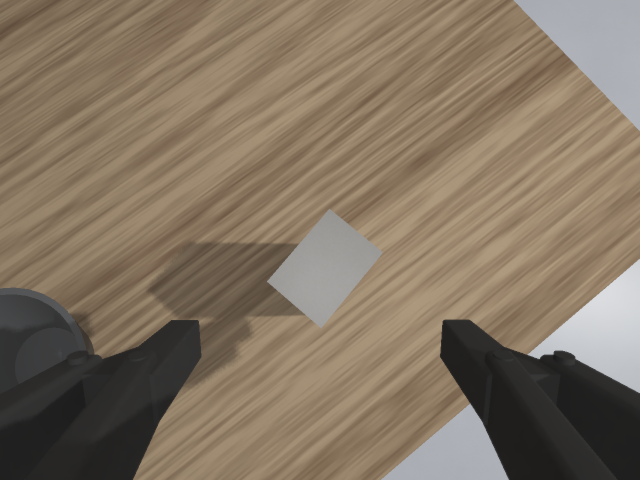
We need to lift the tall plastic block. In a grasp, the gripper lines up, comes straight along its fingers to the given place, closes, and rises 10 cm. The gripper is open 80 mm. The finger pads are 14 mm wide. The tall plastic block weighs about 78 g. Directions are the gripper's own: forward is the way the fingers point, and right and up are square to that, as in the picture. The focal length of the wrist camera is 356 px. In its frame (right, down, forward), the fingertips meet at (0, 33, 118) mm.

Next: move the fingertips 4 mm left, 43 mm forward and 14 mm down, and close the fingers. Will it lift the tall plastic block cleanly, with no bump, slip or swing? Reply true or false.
false

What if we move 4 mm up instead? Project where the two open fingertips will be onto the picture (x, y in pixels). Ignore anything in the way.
(199, 328) and (442, 328)

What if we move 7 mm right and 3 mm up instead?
(221, 329) and (463, 329)

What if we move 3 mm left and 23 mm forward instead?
(212, 312) and (414, 312)

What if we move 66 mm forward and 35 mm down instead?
(245, 341) and (395, 341)
